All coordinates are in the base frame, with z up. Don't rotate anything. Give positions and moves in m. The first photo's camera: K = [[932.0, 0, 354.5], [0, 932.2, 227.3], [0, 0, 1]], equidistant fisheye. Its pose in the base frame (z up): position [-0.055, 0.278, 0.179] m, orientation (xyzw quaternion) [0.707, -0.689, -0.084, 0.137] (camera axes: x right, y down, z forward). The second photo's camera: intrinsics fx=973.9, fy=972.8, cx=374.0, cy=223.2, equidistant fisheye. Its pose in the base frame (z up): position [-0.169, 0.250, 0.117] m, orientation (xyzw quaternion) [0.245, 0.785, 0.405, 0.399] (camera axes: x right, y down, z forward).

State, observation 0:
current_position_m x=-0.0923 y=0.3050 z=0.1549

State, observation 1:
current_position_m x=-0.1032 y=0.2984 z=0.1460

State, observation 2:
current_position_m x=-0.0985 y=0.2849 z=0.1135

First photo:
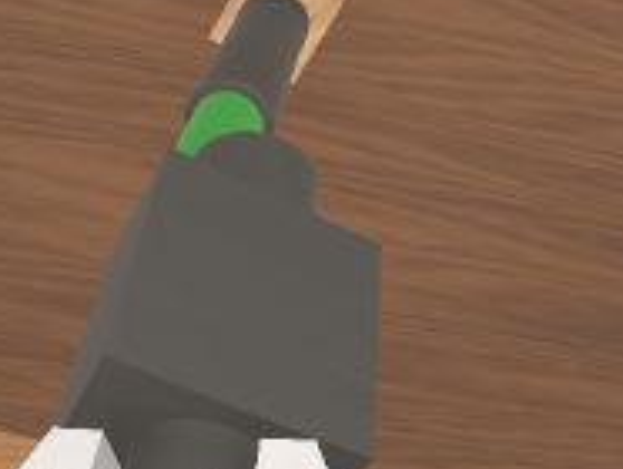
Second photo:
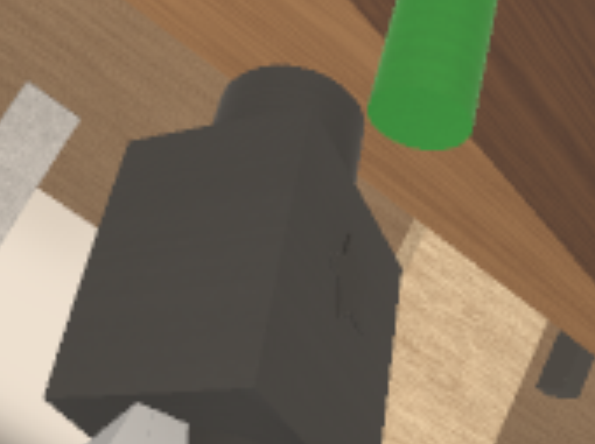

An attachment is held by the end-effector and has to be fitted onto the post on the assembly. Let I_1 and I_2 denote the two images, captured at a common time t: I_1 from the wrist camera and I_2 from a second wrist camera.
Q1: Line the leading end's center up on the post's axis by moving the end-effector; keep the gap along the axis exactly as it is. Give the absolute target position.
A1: x=-0.1070 y=0.2943 z=0.1105
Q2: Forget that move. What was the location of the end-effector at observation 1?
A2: x=-0.1032 y=0.2984 z=0.1460
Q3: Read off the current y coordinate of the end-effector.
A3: 0.2849 m
